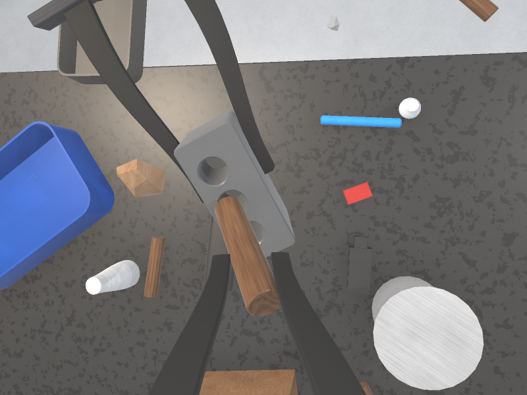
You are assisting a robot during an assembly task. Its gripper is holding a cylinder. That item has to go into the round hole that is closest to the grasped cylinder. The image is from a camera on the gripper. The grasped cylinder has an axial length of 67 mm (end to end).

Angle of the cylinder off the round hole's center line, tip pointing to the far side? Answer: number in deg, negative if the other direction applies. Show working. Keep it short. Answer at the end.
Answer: Tip at [228, 207]
50 mm back along its center line: [253, 273]
If it were straight, that would be at [222, 255]
The difference has a component of 18.4 px to the far side
At about 2.09 px/mm, that's 18.4 / 2.09 = 8.8 mm
Its tail end leans asin(8.8 / 50) = 10° that way, so its tip points to the near side
Final answer: -10
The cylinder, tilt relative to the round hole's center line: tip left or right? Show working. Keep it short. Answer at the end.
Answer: Tip at [228, 207]
50 mm back along its center line: [253, 273]
If it were straight, that would be at [222, 255]
The difference has a component of 33.0 px right
At about 2.43 px/mm, that's 33.0 / 2.43 = 13.6 mm
Its tail end leans asin(13.6 / 50) = 16° that way, so its tip points left
Final answer: left
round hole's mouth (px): [232, 204]
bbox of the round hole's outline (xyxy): [218, 191, 246, 216]
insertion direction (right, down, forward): [-0.05, -0.36, 0.93]
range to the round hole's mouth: 18.9 cm
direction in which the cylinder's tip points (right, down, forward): [-0.30, -0.53, 0.79]
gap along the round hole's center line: 3.3 mm
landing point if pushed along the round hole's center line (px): [228, 205]
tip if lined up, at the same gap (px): [232, 206]
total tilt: 19°
